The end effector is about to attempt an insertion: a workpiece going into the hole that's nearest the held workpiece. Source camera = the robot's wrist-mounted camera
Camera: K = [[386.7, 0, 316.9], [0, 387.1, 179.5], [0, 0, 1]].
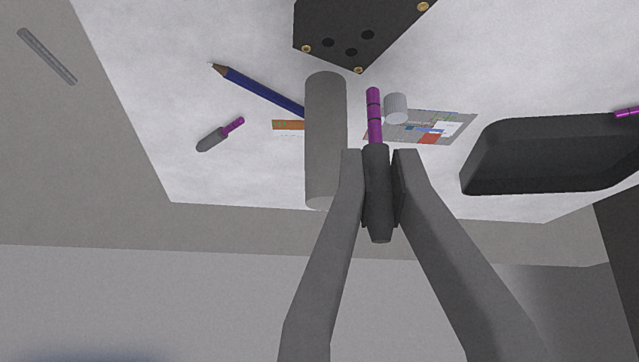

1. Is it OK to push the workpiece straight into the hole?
Not yet. Swing the workpiece's rear end 4 deg towards the camera, pivoting on its tip. Shift the workpiece 0.6 mm left and 2.4 mm away from the camera. Then push it straight in.
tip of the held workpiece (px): x=372, y=89
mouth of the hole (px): x=367, y=34
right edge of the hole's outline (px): x=374, y=33
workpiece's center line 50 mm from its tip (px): x=378, y=191
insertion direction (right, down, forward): [0.00, -0.92, 0.40]
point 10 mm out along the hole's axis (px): x=368, y=50
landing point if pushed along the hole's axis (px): x=368, y=31
